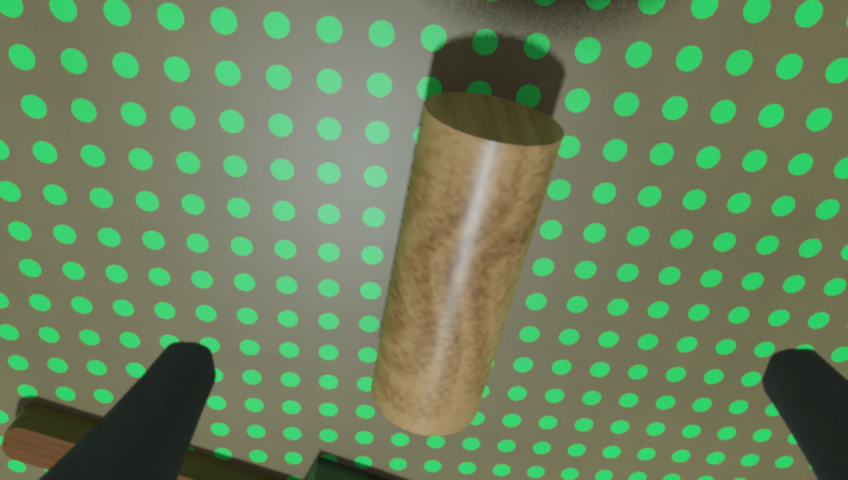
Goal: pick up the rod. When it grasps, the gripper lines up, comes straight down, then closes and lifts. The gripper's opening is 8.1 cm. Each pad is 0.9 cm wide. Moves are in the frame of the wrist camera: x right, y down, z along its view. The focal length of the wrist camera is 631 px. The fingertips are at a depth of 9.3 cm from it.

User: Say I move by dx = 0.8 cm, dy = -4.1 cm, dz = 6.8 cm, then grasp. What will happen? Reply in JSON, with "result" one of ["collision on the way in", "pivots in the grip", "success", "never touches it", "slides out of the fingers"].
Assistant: {"result": "success"}

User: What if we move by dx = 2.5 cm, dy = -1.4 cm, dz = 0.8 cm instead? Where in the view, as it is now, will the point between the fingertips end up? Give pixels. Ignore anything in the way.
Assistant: [641, 265]
